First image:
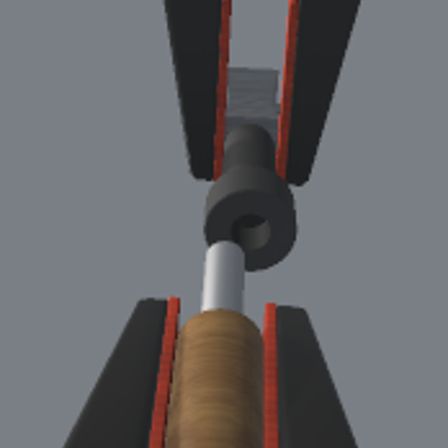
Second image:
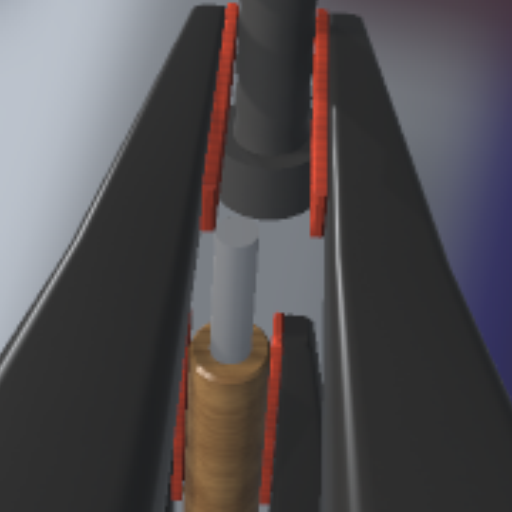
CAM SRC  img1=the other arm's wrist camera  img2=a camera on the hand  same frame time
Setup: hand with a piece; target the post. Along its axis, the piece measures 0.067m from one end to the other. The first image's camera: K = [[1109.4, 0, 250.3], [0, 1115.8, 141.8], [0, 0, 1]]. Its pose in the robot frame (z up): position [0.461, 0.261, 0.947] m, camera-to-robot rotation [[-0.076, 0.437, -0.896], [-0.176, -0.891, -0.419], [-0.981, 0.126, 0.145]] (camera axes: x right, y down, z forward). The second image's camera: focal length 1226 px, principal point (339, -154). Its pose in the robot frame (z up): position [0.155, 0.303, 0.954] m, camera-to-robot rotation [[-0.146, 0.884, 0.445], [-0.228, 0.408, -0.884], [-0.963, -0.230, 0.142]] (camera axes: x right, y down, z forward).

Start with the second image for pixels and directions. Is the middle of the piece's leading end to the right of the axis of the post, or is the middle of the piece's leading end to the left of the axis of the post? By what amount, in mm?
4.4 mm right
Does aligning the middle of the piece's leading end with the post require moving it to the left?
Yes
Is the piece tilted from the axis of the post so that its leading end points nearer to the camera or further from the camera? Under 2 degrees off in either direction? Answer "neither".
neither
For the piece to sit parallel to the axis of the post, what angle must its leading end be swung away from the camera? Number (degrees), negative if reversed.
1
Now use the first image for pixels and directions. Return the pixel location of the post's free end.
(225, 258)
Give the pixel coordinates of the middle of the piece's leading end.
(250, 231)
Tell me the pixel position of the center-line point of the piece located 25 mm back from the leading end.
(249, 172)
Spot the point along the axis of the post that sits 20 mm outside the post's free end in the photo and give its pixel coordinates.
(228, 203)
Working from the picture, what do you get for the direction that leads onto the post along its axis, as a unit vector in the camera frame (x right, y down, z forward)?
[-0.01, 0.43, -0.90]
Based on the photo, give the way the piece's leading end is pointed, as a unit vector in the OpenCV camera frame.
[0.01, 0.41, -0.91]
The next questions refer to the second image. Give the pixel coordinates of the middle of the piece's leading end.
(268, 182)
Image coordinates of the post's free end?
(237, 231)
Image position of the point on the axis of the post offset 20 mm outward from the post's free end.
(243, 128)
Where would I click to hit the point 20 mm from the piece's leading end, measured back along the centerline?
(274, 74)
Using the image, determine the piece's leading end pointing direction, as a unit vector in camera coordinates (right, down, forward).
[-0.07, 0.91, 0.42]
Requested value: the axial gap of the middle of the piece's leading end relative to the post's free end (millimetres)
10.0
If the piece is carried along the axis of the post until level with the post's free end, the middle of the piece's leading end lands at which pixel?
(265, 232)
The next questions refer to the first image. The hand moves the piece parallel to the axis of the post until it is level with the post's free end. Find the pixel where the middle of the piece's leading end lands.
(249, 260)
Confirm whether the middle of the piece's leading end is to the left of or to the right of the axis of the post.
Right
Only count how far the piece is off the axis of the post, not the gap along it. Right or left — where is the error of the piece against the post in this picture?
Right
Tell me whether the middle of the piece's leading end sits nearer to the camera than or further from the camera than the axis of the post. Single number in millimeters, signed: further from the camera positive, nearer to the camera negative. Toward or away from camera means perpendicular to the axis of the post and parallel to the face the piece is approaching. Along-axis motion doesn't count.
0.2
